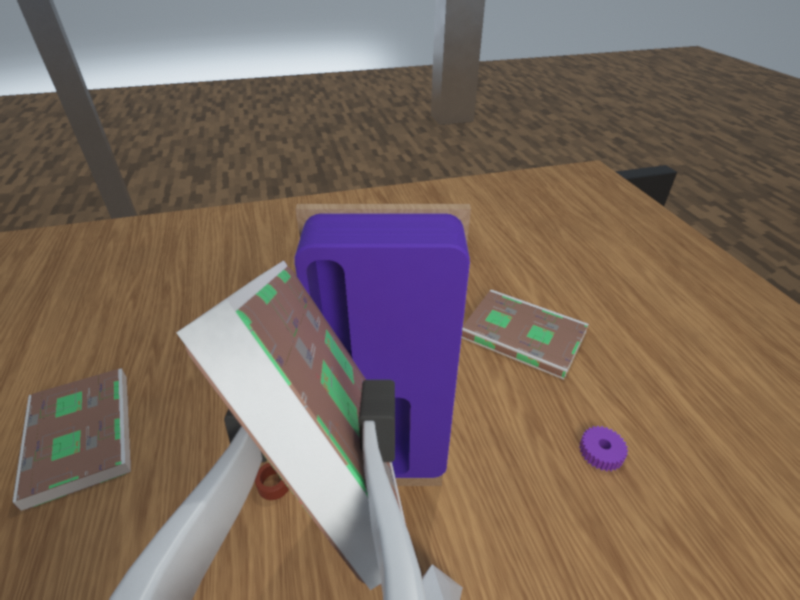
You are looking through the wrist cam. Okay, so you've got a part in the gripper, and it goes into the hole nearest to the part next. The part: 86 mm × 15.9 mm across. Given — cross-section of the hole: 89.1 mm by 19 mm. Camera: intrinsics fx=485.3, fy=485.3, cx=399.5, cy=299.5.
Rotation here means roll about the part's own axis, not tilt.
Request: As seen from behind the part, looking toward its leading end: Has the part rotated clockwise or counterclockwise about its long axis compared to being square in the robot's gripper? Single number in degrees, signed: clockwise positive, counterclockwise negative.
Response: -32
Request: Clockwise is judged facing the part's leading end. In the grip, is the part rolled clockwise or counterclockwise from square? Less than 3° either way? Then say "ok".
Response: Clockwise
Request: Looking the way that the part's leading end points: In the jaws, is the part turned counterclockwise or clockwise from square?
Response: Counterclockwise
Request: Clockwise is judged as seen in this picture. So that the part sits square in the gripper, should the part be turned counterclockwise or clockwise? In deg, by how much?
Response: 32° clockwise
